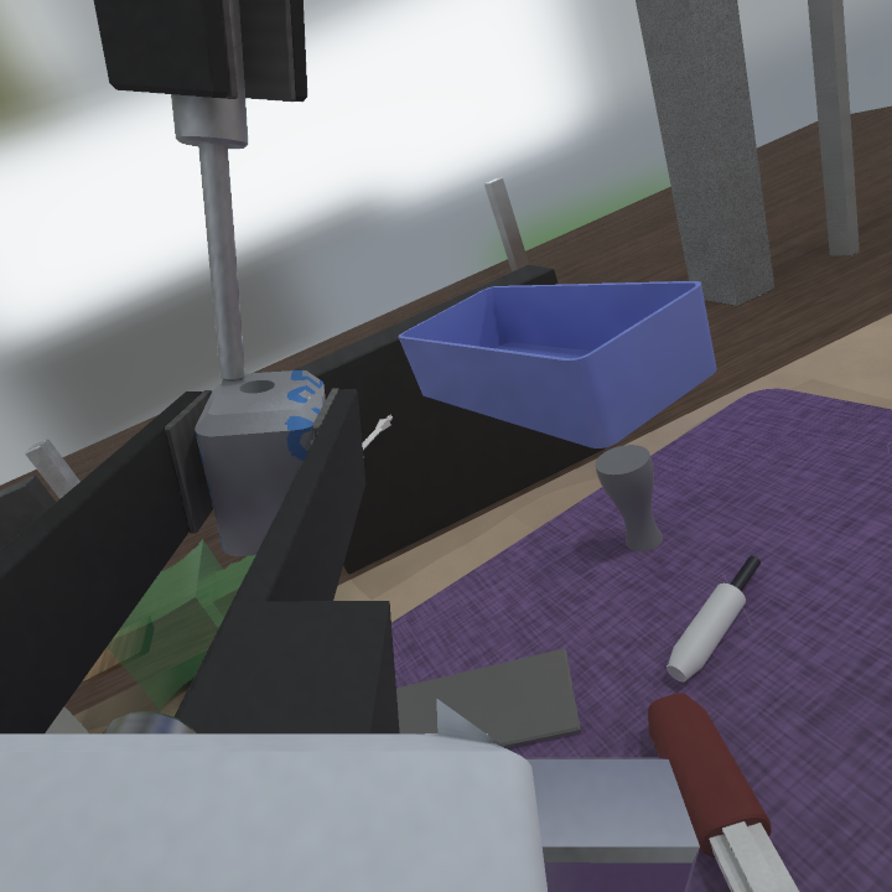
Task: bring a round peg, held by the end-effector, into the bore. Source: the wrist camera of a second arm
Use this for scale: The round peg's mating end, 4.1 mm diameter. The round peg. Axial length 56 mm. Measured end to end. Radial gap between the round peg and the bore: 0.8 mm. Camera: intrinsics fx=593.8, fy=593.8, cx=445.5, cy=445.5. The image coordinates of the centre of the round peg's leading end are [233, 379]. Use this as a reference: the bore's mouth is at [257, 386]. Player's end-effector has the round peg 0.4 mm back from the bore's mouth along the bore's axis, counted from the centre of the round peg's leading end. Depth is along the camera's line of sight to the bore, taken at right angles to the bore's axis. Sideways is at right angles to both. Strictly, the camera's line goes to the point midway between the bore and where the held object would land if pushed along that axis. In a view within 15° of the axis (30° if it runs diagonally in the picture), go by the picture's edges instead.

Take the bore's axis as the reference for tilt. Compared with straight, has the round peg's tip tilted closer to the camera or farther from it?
Closer to the camera.
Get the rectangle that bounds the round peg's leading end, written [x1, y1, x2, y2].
[223, 377, 242, 381]
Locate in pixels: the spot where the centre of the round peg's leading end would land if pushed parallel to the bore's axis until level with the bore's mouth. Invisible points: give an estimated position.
[233, 381]
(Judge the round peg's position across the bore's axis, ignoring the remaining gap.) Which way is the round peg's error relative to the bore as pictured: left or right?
Left
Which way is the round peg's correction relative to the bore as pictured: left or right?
Right
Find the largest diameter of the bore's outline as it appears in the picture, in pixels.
36 px
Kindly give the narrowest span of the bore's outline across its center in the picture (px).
12 px
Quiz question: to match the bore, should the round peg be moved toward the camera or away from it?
Toward it
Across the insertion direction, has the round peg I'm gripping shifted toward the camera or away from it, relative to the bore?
It has shifted away from the camera.
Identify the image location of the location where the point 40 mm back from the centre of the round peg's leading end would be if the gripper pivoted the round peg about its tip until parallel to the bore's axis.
[180, 109]
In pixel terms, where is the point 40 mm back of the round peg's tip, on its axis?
[210, 113]
